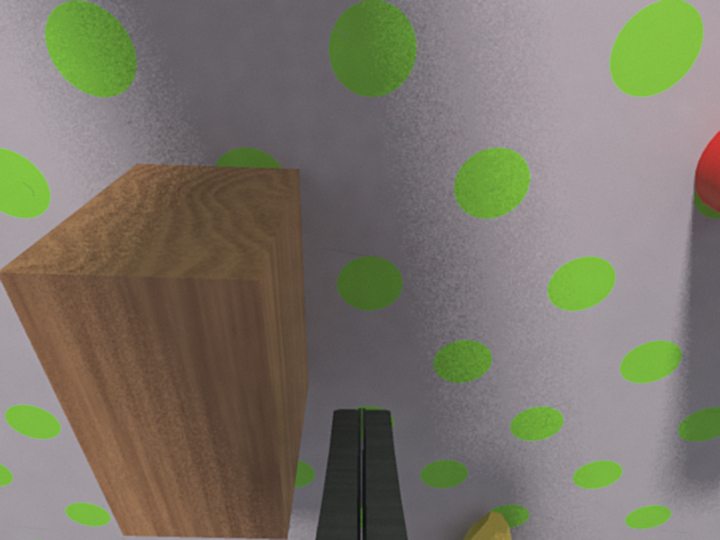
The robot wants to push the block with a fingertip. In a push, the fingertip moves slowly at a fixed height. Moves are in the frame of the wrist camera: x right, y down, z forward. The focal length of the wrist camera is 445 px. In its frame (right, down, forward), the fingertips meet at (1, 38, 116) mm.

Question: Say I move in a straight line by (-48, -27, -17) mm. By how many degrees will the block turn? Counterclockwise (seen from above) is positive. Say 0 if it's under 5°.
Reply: 37
